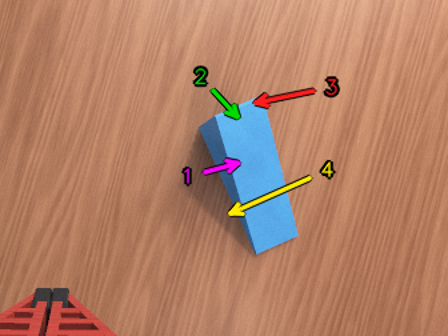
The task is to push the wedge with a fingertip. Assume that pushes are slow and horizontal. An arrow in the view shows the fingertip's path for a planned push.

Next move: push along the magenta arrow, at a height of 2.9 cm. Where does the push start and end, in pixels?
From (204, 172) to (238, 163)

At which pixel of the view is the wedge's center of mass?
(246, 160)

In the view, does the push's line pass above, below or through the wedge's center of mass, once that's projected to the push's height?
Through it

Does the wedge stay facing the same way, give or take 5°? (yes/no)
yes
